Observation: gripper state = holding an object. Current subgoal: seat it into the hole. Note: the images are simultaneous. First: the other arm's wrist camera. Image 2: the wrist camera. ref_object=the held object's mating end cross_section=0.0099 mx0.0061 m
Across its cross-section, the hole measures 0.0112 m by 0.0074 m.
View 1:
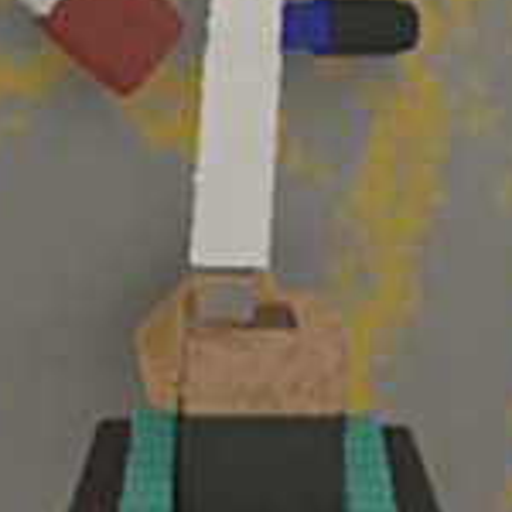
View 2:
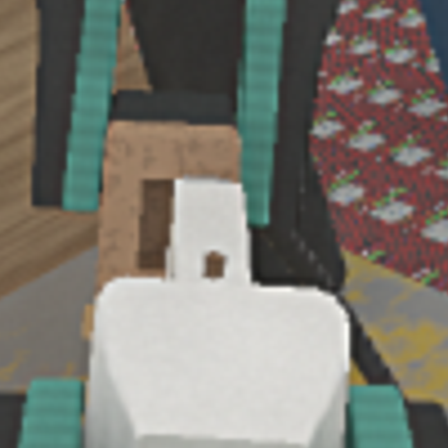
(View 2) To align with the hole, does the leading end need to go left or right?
left
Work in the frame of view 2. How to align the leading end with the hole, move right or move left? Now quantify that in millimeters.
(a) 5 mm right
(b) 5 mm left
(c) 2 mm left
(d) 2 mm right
b
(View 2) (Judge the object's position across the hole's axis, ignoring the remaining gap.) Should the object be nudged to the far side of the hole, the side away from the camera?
Yes
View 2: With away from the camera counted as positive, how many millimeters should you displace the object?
1 mm
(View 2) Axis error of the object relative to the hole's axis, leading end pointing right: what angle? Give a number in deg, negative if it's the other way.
1
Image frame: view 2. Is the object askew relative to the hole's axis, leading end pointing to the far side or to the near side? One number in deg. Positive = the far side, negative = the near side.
0
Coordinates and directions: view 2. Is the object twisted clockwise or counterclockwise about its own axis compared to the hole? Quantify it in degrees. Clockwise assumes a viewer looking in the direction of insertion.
2 degrees clockwise
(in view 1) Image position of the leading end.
(224, 309)
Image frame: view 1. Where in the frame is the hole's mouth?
(262, 314)
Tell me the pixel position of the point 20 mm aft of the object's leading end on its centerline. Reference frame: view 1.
(236, 125)
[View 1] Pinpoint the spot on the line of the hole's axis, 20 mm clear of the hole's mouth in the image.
(271, 132)
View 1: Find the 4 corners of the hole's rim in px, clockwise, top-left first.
(227, 301), (289, 301), (299, 328), (232, 328)
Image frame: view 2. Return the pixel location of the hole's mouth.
(168, 224)
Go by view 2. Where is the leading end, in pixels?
(203, 216)
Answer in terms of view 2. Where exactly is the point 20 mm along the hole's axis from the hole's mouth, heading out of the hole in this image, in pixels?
(168, 283)
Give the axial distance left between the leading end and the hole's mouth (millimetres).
1
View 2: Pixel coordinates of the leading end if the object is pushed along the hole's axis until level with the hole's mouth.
(203, 213)
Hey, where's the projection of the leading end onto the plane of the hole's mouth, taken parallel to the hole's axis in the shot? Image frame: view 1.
(224, 317)
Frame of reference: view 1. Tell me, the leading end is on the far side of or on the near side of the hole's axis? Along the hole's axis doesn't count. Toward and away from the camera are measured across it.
near side
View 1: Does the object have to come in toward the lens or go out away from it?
out
